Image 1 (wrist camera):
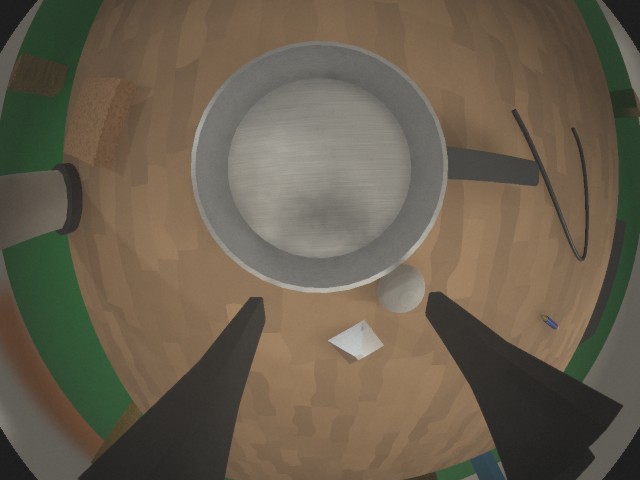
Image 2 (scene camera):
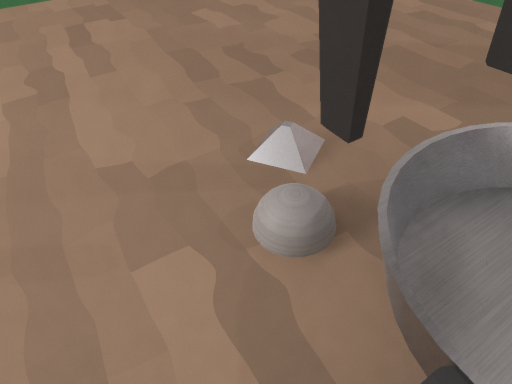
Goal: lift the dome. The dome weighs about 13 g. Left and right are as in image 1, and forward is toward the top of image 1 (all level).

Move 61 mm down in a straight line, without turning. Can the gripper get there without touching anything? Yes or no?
No
